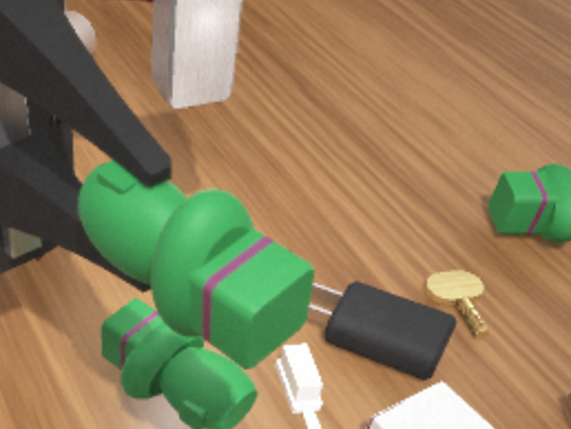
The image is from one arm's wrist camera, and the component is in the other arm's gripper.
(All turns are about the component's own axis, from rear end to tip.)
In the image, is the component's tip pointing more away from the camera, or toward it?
Toward

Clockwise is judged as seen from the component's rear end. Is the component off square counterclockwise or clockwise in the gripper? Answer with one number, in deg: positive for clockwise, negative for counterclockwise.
5

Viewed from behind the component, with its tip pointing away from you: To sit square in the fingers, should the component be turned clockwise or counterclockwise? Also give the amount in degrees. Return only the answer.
5° counterclockwise
